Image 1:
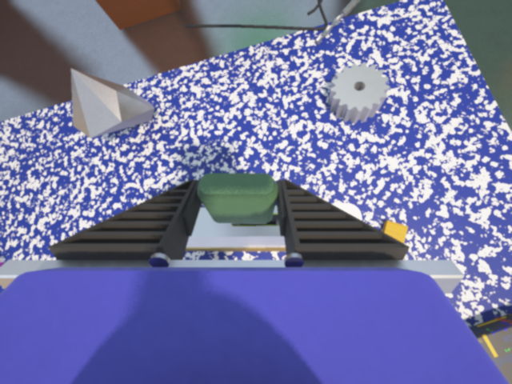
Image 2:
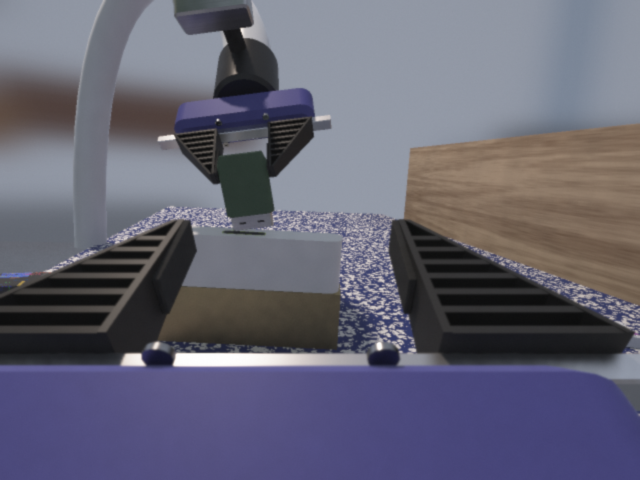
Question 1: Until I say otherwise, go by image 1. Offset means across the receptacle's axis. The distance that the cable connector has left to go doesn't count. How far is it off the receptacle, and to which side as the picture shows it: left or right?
6.6 mm to the left
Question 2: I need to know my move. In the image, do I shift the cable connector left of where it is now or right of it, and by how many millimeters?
Right of it, 6.6 mm
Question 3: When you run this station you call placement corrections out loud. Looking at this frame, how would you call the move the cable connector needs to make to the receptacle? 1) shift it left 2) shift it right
2
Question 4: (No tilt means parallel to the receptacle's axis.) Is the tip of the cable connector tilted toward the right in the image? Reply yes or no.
no
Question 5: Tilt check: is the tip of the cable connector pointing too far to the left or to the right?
left
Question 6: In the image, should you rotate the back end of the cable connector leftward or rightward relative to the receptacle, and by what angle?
Leftward, 10°
